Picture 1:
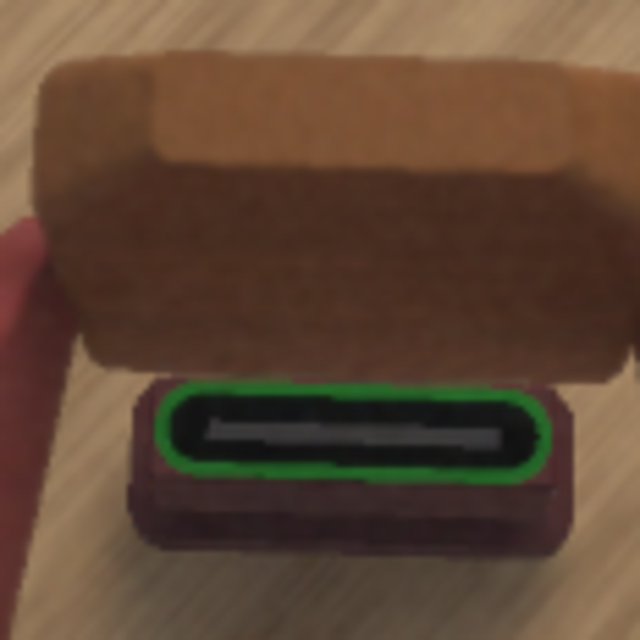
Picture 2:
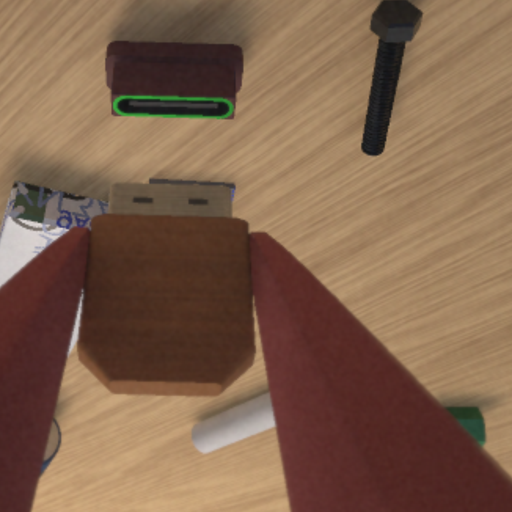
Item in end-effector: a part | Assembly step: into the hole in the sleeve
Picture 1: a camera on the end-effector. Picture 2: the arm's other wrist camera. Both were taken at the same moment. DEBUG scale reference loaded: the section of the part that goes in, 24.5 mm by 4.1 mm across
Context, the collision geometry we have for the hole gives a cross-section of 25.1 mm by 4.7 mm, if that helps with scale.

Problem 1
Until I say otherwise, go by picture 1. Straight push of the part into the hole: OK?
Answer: Yes. It's lined up and straight, so push it straight in.
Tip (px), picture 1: (355, 346)
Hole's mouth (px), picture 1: (353, 431)
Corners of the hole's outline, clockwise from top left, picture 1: (172, 392), (535, 402), (535, 471), (169, 461)
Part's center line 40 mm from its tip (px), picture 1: (361, 130)
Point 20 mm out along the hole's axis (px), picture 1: (355, 361)
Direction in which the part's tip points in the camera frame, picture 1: [-0.02, 0.34, 0.94]
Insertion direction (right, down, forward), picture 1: [-0.02, 0.34, 0.94]
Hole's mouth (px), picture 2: (173, 107)
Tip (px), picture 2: (170, 189)
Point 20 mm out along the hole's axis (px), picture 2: (171, 175)
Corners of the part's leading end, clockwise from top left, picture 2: (111, 181), (231, 185), (229, 198), (111, 194)
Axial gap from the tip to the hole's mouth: 24.0 mm
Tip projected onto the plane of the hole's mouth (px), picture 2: (173, 106)
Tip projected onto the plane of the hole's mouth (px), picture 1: (353, 433)
